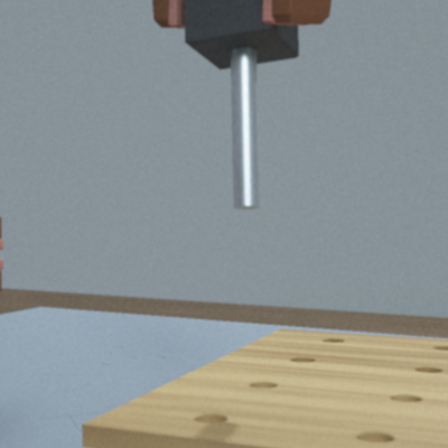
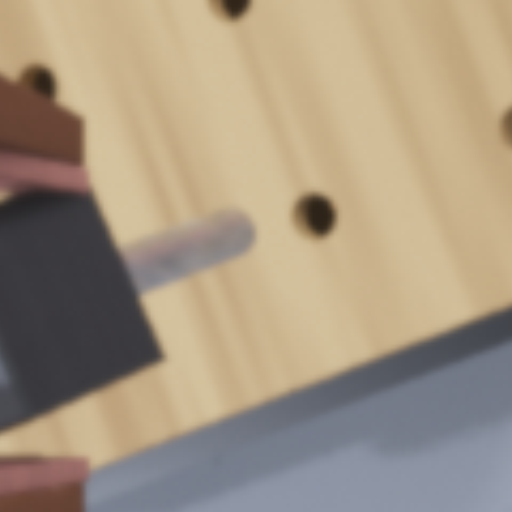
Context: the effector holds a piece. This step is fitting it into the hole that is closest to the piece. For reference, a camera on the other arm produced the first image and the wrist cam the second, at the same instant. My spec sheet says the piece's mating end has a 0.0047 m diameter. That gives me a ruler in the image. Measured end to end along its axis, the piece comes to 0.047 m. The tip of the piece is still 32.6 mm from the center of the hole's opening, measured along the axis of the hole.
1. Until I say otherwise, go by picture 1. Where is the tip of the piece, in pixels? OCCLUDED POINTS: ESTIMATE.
x=246, y=207

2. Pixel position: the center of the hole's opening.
x=263, y=384

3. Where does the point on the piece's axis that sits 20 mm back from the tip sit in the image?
x=244, y=97

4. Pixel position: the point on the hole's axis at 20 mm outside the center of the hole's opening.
x=263, y=276

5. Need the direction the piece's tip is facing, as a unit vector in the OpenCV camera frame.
[0.01, 0.99, -0.10]

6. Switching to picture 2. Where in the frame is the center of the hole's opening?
x=314, y=216

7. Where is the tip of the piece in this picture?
x=234, y=231

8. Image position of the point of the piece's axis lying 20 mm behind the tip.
x=114, y=276

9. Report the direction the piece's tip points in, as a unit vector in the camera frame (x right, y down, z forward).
[0.40, -0.24, 0.88]

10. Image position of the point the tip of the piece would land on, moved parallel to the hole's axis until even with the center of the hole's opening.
x=356, y=214

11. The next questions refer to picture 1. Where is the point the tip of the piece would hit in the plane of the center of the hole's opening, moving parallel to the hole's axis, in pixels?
x=246, y=389

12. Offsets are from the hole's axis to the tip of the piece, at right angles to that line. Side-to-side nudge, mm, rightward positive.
3.0 mm

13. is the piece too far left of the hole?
yes

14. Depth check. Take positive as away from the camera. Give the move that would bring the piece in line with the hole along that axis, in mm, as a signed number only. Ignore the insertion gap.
+3.9

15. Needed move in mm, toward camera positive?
-3.9 mm

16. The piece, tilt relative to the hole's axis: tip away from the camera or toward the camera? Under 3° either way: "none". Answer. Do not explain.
Toward

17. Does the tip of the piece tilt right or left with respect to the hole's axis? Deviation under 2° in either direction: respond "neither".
neither
